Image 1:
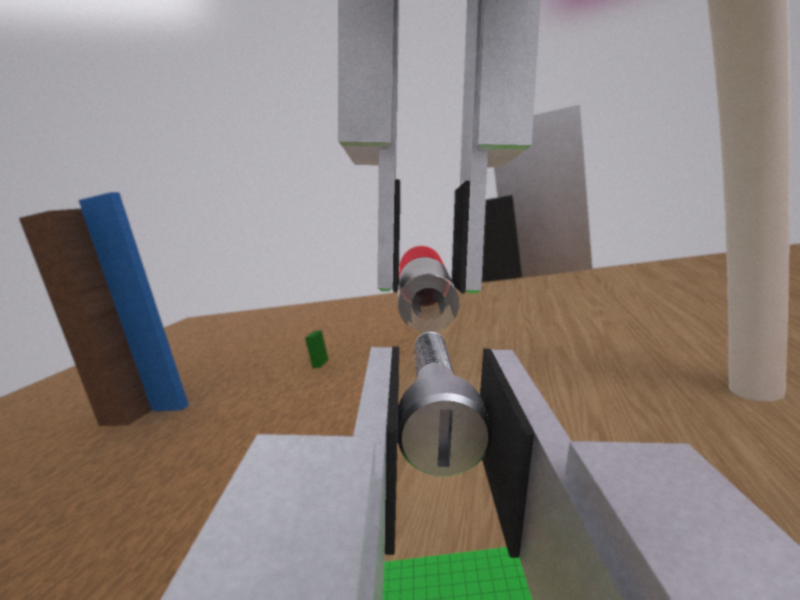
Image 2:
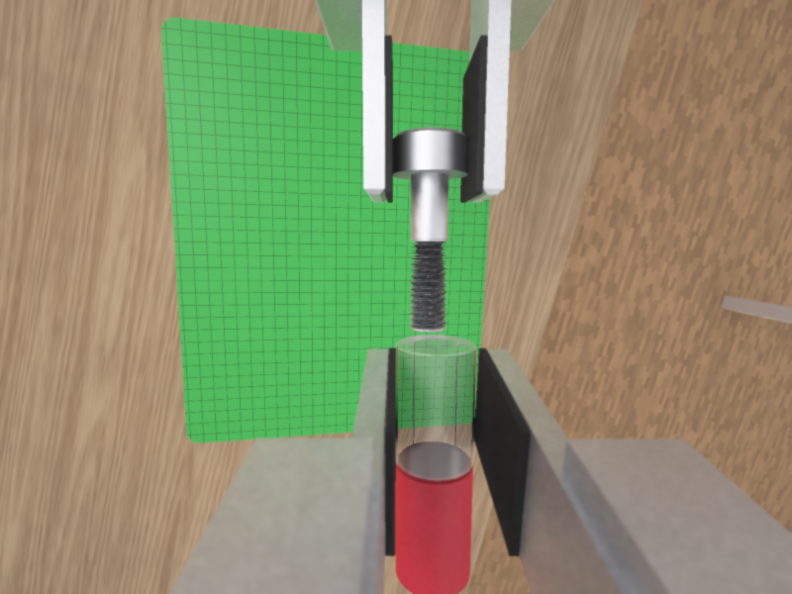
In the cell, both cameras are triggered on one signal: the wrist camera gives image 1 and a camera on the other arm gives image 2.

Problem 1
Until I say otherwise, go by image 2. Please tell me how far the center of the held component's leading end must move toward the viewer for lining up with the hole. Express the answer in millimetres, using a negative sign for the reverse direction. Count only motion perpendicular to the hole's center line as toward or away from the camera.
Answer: 13.1
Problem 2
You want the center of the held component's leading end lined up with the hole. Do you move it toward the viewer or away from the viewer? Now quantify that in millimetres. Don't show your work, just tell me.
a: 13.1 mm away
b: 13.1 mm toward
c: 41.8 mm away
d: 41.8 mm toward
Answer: b
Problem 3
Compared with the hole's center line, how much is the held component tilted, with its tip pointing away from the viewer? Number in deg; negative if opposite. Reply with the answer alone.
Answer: 0
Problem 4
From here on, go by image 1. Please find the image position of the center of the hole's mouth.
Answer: [428, 304]
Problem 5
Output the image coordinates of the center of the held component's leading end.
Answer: [430, 345]
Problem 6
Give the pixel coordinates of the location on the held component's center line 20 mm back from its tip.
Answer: [434, 374]
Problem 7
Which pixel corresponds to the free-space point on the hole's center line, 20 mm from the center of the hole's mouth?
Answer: [432, 325]
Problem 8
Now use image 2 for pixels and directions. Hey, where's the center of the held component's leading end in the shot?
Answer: [427, 328]
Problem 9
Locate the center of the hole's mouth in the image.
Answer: [435, 343]
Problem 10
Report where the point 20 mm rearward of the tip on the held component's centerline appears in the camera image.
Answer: [428, 253]
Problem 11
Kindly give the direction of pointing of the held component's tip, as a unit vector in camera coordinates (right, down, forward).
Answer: [0.00, 0.99, 0.14]
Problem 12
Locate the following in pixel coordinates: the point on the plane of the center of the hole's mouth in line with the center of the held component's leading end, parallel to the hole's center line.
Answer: [427, 331]
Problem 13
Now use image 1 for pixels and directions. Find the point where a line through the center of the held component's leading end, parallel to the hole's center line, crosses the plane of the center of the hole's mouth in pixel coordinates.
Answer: [429, 344]
